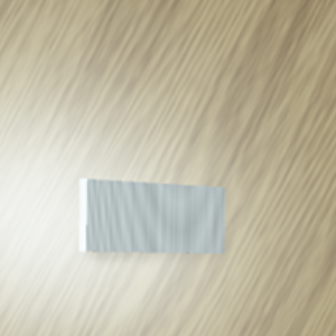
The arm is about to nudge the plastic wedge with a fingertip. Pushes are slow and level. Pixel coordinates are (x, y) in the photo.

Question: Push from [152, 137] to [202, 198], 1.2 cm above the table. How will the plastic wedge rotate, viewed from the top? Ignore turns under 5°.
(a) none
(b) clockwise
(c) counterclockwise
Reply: b
